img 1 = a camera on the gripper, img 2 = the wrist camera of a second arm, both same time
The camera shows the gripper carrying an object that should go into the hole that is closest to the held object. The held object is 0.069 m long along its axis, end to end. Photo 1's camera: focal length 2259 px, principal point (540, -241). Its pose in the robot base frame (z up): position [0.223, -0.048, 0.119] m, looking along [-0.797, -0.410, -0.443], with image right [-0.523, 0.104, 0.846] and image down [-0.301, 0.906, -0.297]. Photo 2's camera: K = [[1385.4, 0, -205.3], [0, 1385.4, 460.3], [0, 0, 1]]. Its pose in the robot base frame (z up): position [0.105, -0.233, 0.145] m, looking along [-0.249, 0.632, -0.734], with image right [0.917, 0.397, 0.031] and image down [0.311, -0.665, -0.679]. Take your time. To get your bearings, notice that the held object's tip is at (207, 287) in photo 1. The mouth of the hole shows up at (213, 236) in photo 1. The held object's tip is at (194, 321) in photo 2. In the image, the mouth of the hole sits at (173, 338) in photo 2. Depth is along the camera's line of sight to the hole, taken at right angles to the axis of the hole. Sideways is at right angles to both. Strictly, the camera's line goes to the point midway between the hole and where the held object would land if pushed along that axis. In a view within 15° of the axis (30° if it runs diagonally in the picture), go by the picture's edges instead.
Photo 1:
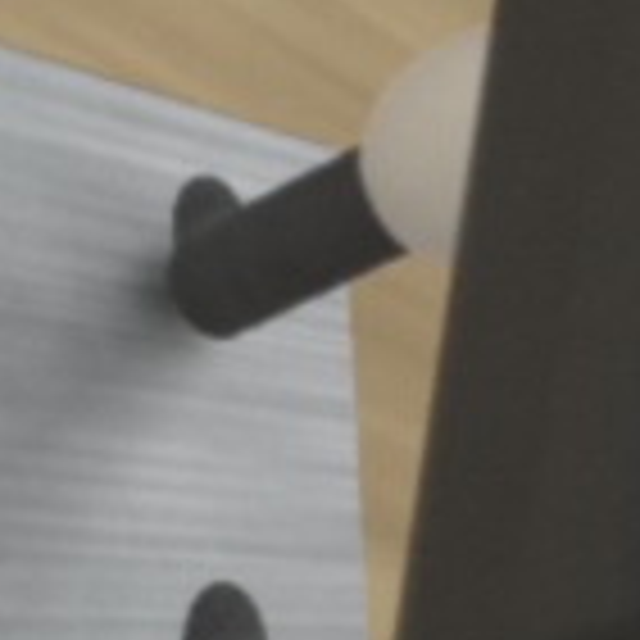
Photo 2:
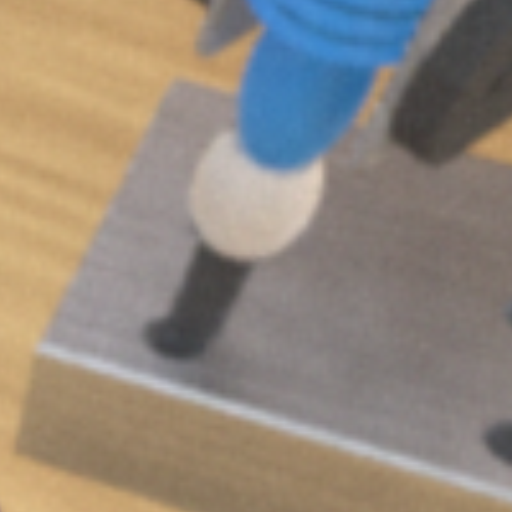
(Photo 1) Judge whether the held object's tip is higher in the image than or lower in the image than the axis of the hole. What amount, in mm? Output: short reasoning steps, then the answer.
Tip at (207, 287), hole at (213, 236)
Gap along the axis ≈ 0.7 mm
Pushed straight in, it lands at (198, 289)
Its miss has a component of 47.5 px down in the image
Scale that way ≈ 14.89 px/mm
Offset = 47.5 / 14.89 = 3.2 mm
Answer: lower, 3.2 mm
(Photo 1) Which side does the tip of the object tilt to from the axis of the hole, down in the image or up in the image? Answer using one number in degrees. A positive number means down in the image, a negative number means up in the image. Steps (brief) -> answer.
Tip at (207, 287)
20 mm back along its center line: (429, 175)
If it were straight, that would be at (453, 226)
The difference has a component of 54.8 px up in the image
At about 15.99 px/mm, that's 54.8 / 15.99 = 3.4 mm
Its tail end leans asin(3.4 / 20) = 10° that way, so its tip points down in the image
Answer: 10
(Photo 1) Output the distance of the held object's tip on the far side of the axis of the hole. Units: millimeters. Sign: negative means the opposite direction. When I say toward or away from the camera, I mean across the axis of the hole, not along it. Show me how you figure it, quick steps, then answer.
Photo 1: tip at (207, 287), hole at (213, 236)
Photo 2: tip at (194, 321), hole at (173, 338)
Let g be the gap along the axis, d the offset away from photo 1's camera, and s the offset downward in photo 1
s ≈ 3.2 mm
In photo 1 it looks -1.1 mm out along the axis: 0.79 g + 0.61 d - 0.01 s = -1.1
In photo 2 it looks 1.9 mm across the axis (right is positive): -0.97 d - 0.24 s = 1.9
Solving: g = 0.8 mm, d = -2.8 mm
Answer: -2.8
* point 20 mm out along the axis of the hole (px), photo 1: (453, 174)
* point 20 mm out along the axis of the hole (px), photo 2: (211, 218)
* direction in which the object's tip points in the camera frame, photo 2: [-0.05, 0.54, 0.84]
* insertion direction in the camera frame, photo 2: [-0.03, 0.68, 0.73]
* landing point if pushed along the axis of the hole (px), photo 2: (193, 325)
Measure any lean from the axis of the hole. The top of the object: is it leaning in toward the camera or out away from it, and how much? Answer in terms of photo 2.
In toward the camera, 9 degrees
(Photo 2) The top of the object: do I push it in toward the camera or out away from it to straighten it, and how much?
Out away from the camera, 9 degrees
